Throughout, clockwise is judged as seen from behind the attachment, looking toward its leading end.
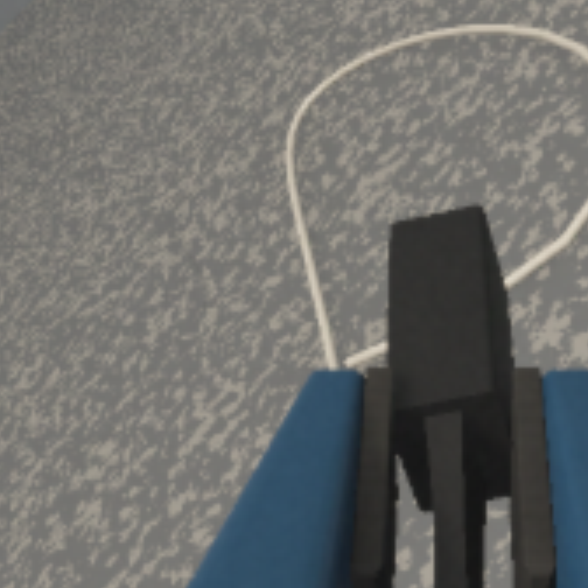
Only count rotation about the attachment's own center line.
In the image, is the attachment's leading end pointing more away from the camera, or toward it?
Away
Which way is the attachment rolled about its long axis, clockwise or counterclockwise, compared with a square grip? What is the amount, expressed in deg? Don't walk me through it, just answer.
14° counterclockwise
